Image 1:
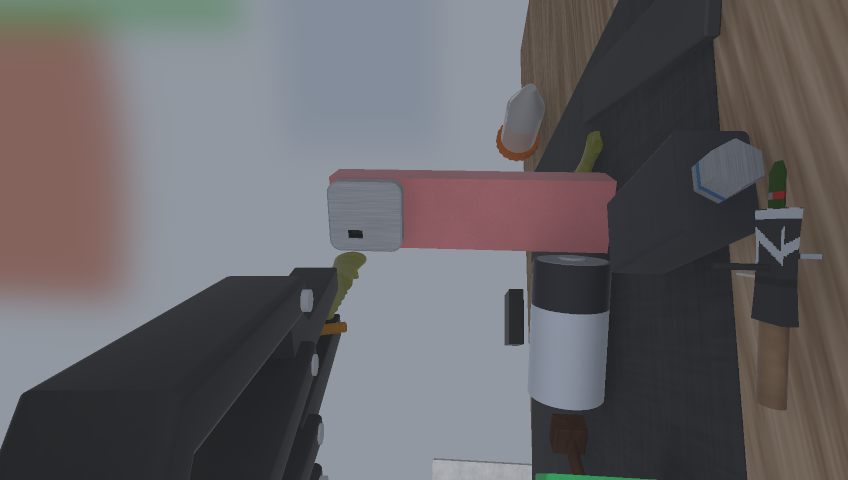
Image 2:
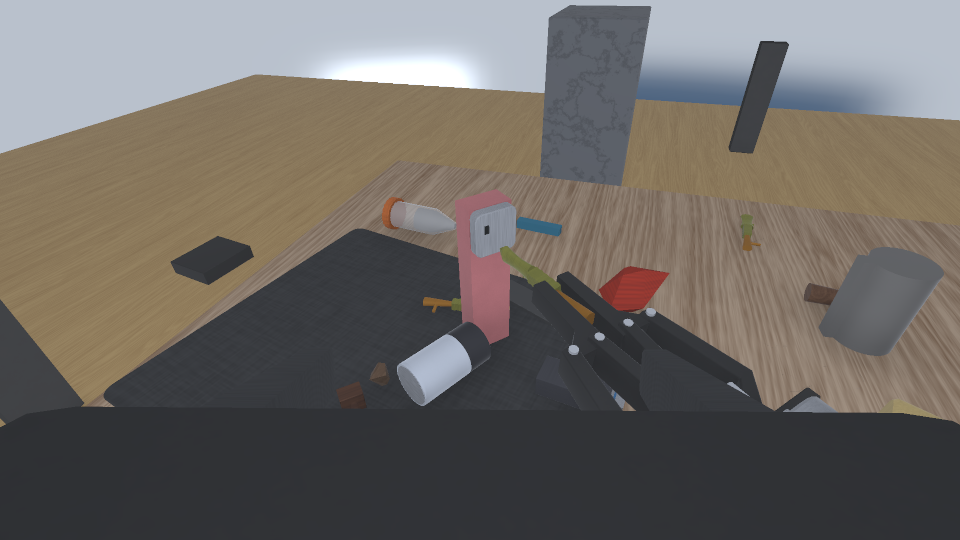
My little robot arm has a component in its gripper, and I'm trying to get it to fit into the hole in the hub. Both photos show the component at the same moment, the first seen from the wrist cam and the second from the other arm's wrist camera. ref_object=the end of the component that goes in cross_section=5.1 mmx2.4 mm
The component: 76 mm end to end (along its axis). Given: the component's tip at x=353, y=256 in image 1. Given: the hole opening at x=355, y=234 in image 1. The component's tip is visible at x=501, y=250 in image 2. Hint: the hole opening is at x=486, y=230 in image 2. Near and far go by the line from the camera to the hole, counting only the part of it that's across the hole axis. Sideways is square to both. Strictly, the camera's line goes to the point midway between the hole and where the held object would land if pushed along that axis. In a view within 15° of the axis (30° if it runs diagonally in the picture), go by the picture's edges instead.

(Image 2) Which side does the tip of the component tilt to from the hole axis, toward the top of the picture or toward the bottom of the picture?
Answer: Down
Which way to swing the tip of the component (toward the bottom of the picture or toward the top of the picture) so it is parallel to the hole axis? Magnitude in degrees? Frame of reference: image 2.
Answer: 2 degrees up
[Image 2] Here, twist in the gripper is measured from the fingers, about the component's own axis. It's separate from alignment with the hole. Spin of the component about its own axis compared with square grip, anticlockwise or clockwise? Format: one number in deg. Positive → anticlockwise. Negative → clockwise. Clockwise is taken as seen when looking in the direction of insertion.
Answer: 10
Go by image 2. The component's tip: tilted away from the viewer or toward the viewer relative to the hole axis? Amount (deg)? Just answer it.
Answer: 2 degrees toward
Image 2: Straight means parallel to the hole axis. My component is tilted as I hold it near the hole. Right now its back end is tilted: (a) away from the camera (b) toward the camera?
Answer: a
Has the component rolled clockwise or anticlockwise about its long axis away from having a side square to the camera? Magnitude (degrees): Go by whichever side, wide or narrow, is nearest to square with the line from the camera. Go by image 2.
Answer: Unclear from this view: probably between 64 degrees clockwise and 25 degrees clockwise. I'd look again from closer, or from another side.
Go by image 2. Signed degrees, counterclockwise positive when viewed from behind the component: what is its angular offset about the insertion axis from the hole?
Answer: +10
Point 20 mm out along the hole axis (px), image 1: x=344, y=249
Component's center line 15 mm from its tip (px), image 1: x=344, y=269
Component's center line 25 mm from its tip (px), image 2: x=526, y=270
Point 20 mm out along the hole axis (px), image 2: x=503, y=244
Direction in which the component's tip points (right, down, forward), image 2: [-0.55, -0.47, 0.69]
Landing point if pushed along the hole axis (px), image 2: x=483, y=235
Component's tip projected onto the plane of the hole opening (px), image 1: x=363, y=239
